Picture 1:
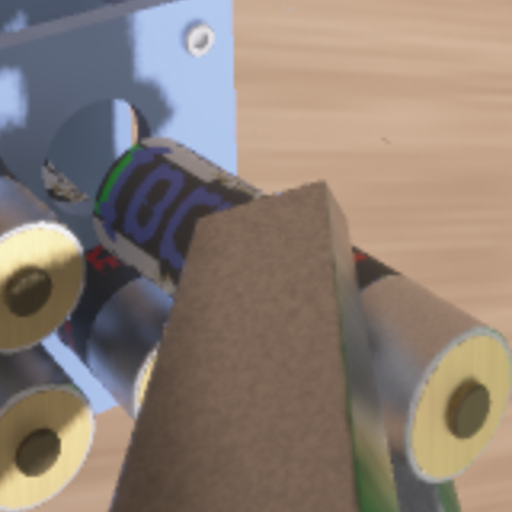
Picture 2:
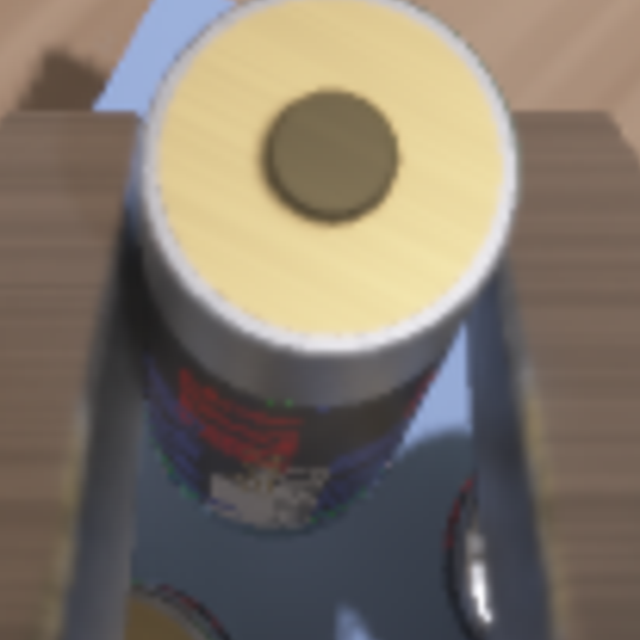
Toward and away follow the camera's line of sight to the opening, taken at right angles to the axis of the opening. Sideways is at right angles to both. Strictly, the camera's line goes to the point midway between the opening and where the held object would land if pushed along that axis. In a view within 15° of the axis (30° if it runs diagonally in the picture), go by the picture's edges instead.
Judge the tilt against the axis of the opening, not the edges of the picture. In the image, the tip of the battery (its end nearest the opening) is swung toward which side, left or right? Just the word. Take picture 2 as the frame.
left

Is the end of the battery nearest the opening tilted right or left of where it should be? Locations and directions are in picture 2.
left

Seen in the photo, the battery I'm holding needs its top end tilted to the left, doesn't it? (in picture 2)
Yes

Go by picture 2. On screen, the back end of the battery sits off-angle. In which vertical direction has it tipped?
Up

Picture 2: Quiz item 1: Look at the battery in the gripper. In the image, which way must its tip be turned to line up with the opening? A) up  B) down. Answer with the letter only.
A

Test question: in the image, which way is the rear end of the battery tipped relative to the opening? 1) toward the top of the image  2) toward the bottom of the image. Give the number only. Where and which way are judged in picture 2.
1
